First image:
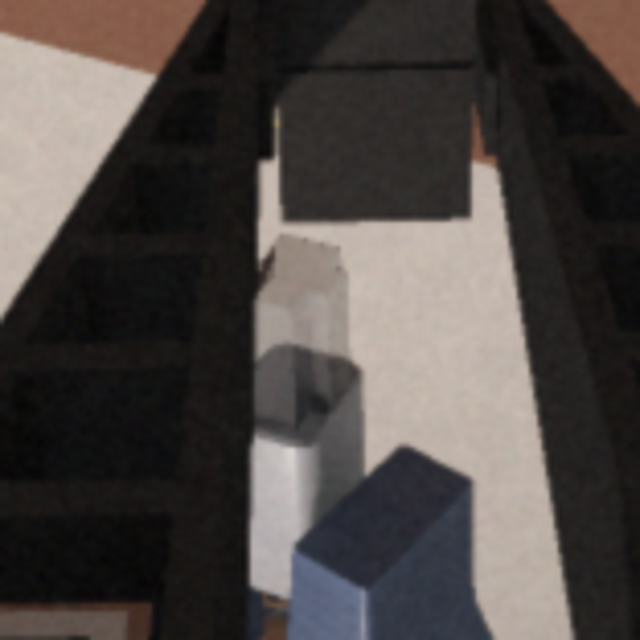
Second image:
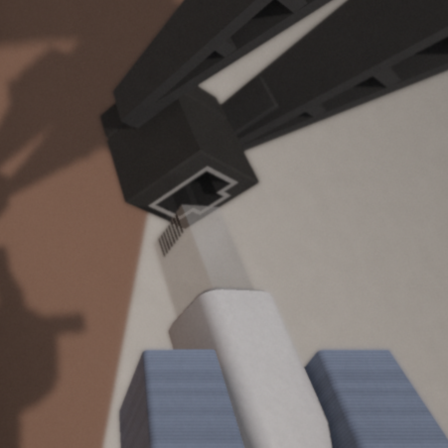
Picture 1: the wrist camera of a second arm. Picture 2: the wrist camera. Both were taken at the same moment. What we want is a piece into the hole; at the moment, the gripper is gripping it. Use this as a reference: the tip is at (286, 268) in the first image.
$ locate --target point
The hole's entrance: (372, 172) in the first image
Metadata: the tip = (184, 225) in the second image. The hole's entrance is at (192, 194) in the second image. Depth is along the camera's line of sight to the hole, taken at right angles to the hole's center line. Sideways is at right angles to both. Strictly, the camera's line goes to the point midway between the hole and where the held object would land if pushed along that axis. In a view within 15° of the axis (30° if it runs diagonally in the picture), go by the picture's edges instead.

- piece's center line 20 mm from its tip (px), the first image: (293, 427)
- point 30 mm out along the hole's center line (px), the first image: (375, 417)
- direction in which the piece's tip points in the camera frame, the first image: [-0.04, -0.89, -0.45]
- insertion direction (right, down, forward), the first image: [-0.04, -0.89, -0.45]
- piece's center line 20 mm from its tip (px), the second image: (228, 344)
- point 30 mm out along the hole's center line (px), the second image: (257, 356)
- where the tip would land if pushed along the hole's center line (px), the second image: (166, 176)
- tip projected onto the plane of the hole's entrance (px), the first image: (283, 180)
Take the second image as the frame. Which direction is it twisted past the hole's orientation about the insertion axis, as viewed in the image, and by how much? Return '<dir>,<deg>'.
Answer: counterclockwise,25
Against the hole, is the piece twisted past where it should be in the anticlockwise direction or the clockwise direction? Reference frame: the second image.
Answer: anticlockwise
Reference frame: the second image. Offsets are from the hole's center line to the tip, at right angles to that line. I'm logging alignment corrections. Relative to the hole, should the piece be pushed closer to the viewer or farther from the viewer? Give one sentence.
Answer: It should be pushed farther from the viewer.
